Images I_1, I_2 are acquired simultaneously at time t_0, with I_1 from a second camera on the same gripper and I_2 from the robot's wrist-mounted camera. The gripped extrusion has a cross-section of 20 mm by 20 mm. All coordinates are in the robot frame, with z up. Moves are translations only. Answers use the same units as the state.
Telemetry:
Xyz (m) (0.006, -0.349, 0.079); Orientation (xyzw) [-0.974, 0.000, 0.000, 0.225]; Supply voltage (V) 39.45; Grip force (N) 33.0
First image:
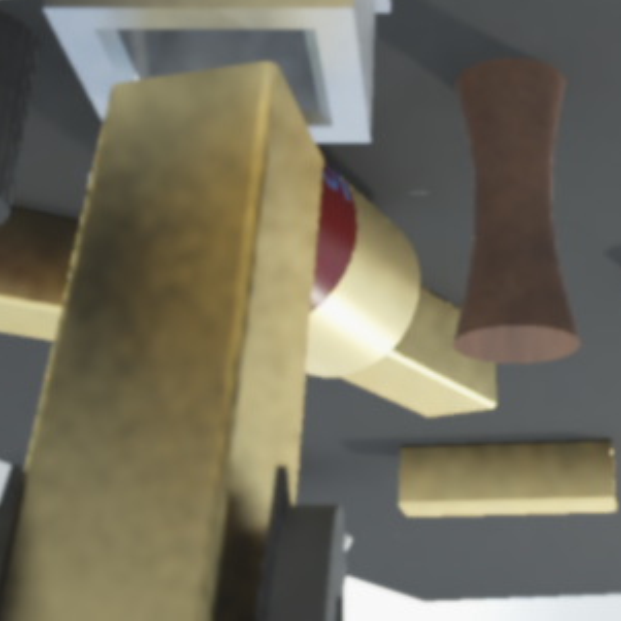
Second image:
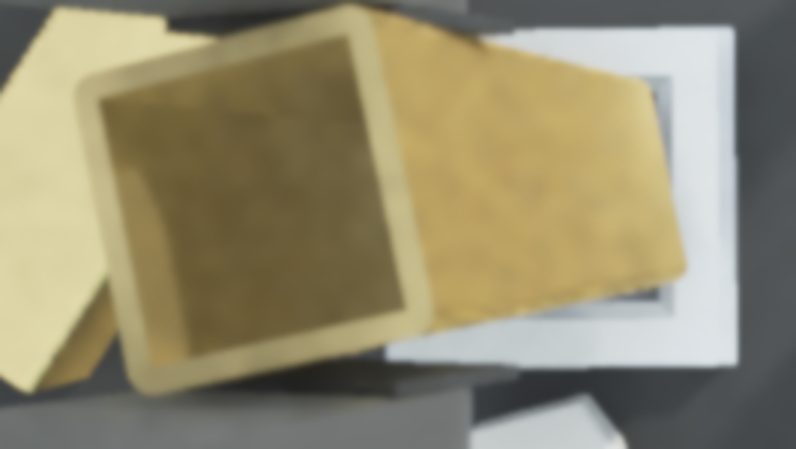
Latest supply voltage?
39.45 V
